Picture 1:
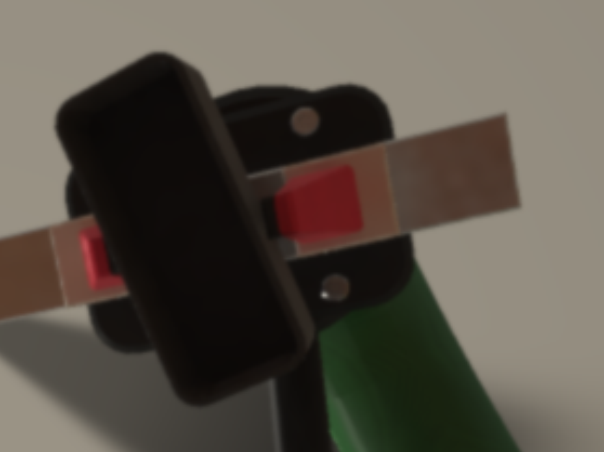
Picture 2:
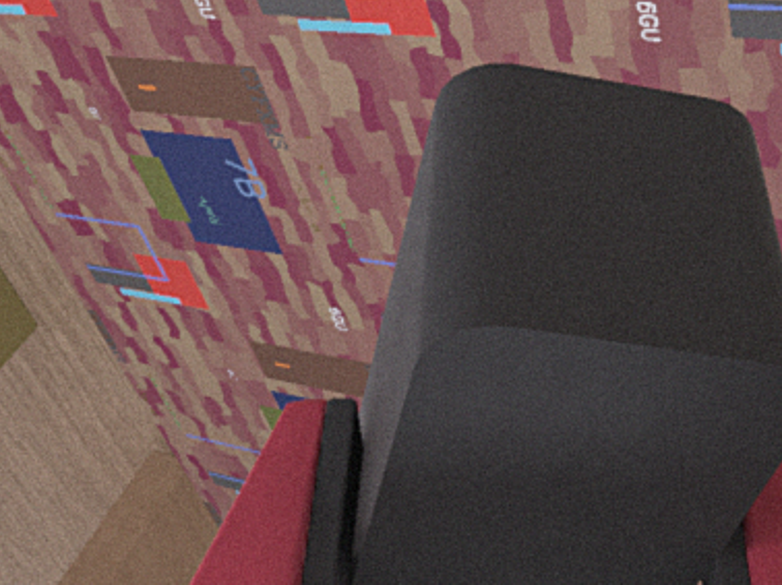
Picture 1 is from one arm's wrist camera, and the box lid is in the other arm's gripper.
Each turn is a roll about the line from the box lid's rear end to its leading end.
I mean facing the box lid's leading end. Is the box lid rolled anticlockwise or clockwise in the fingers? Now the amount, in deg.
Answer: anticlockwise, 13 deg
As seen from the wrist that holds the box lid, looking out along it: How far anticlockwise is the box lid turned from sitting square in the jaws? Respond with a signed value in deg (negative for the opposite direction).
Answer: -13
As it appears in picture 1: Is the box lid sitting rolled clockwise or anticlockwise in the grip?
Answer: anticlockwise
